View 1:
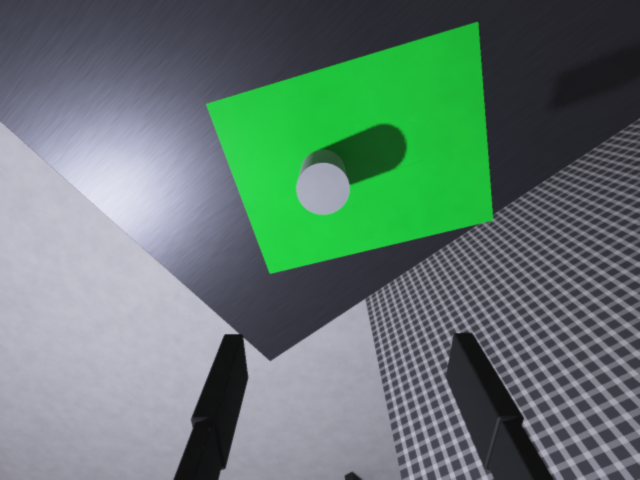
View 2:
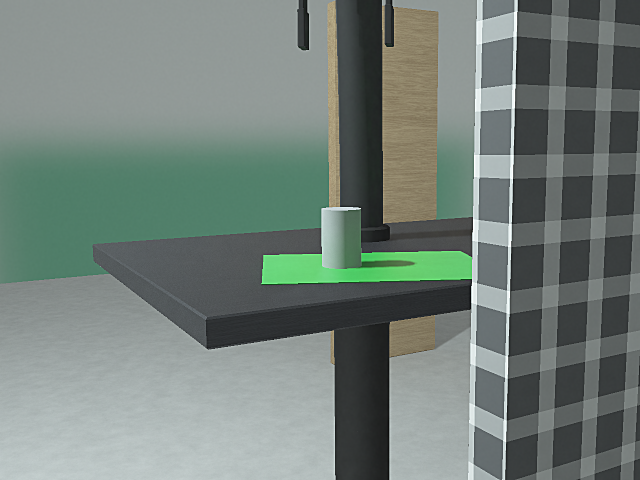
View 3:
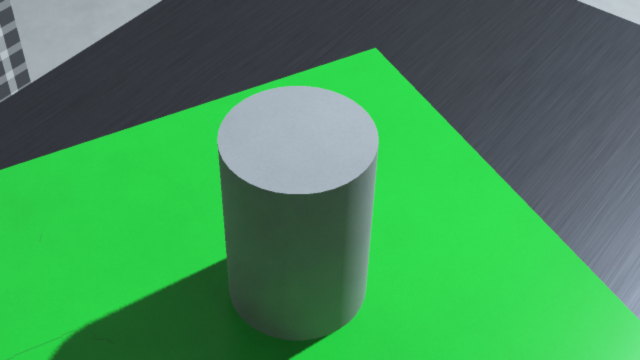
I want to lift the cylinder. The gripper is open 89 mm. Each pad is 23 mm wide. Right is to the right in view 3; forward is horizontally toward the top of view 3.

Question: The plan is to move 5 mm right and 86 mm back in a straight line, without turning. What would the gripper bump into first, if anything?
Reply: Nothing
